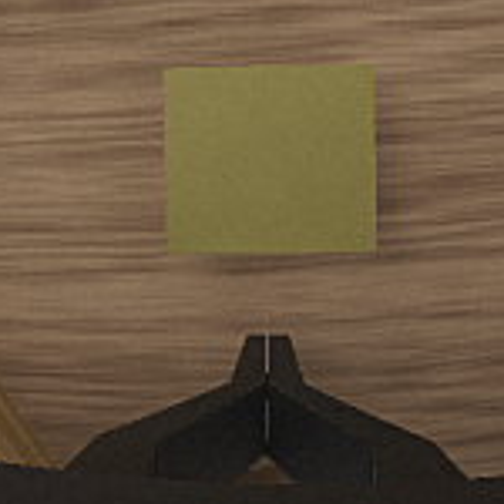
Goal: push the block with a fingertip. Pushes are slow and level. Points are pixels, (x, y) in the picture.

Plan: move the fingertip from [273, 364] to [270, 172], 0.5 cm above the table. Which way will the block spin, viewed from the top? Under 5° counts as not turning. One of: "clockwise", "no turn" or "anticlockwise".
no turn
